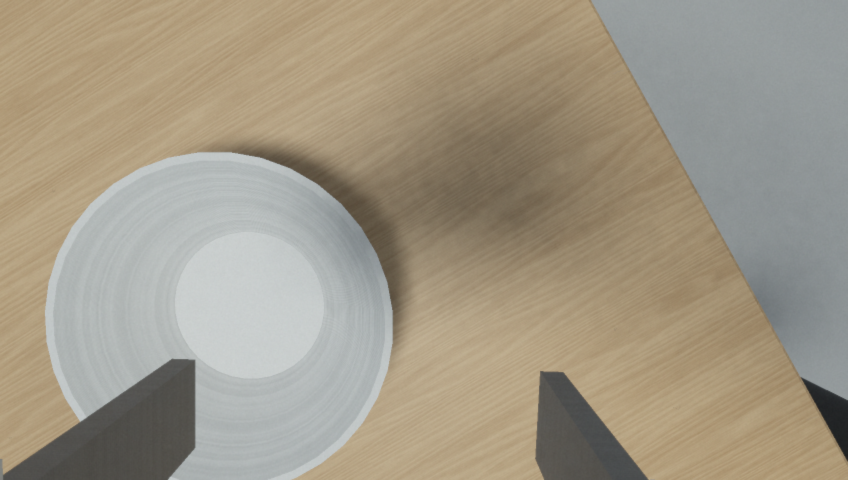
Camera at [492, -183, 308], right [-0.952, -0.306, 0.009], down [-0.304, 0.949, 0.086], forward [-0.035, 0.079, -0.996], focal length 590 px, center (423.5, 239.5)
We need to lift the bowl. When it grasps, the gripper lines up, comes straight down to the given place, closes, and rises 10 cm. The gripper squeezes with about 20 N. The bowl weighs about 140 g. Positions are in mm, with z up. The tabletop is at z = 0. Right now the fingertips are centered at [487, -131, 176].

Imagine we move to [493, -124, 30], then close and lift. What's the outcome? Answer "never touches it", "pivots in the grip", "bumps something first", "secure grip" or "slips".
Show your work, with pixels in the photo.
Open fingertips: [294, 303] and [459, 309]
Their height above the table: 30 mm
Way in: clear.
The fingers overlap it by 20 mm from their tips.
Width at the pads: 21 mm
Once gripped, the pads press on it about 20° from head-on.
Weight: about 140 g
Center of mass: [239, 313], 67 mm horizontally from the middle of where it's gripped
That's more twist than the pads can resist.
Answer: pivots in the grip

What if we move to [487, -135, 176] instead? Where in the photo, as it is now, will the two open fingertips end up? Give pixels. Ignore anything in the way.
[200, 388] and [542, 400]
